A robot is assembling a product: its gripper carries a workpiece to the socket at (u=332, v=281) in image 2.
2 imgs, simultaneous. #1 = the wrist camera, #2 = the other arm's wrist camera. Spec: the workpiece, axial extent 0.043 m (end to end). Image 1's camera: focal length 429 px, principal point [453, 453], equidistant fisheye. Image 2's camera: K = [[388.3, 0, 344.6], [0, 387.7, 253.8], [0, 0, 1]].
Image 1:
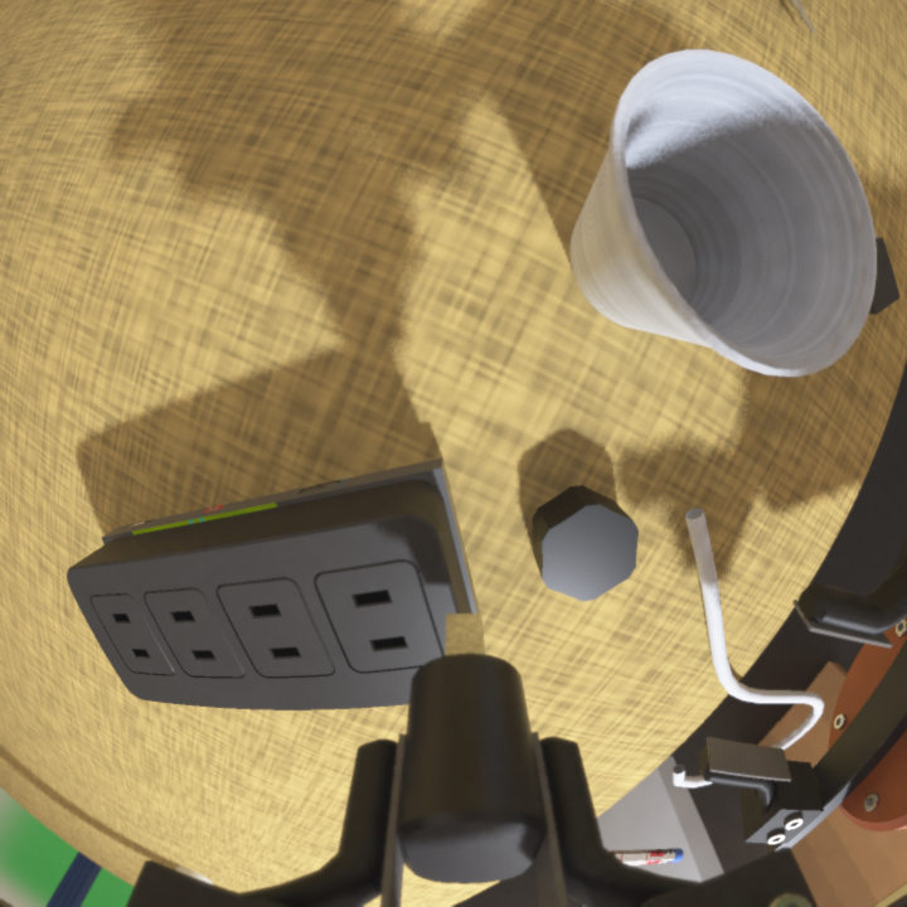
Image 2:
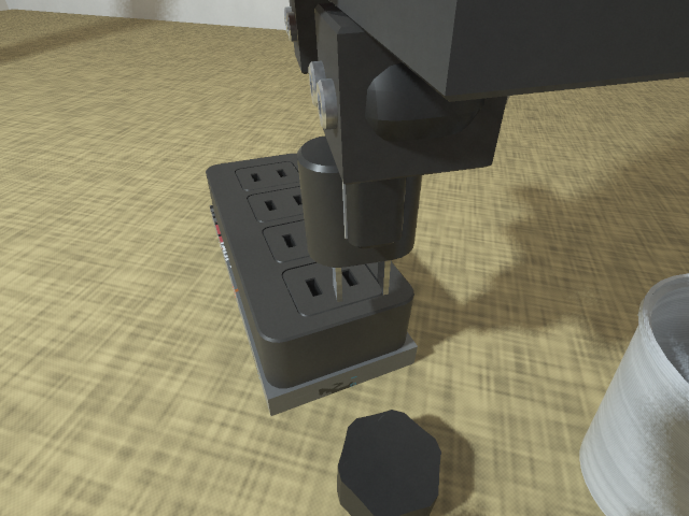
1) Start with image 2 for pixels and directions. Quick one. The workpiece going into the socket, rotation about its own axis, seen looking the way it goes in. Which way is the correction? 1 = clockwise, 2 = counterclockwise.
2
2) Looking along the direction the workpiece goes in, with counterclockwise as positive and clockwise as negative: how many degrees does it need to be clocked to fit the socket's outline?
13°
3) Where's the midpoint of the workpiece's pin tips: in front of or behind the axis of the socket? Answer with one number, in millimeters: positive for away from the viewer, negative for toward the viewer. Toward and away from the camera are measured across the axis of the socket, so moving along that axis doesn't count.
-16.6
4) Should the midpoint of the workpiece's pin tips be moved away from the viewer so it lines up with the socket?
Yes
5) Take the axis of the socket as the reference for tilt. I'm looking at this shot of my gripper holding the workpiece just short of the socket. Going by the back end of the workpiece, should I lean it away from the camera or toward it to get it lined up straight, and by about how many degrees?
Away from the camera, 2°
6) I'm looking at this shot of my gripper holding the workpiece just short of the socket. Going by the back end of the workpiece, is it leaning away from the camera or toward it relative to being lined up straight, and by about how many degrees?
Toward the camera, 2°
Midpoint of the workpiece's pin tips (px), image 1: [463, 641]
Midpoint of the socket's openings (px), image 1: [380, 622]
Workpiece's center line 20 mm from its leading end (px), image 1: [466, 724]
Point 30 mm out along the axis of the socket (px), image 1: [352, 723]
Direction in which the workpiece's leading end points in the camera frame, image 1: [-0.01, -0.29, 0.96]
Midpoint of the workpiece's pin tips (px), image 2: [360, 290]
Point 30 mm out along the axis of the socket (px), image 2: [332, 203]
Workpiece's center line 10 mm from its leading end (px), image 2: [360, 264]
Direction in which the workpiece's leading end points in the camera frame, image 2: [0.02, 0.76, 0.64]
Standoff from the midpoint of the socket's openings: 12.3 mm
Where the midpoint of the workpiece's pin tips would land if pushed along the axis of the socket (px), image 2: [358, 320]
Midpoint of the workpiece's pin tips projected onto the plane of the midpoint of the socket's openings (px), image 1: [462, 606]
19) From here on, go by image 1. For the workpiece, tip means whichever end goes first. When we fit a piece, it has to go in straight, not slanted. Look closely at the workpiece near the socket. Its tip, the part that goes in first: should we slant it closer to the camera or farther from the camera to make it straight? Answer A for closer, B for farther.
B
